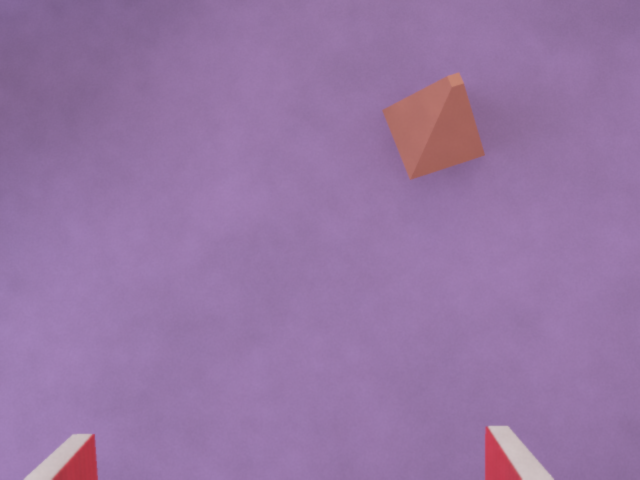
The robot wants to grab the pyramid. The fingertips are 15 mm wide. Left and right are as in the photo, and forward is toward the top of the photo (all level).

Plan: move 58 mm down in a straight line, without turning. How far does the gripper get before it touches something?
About 52 mm
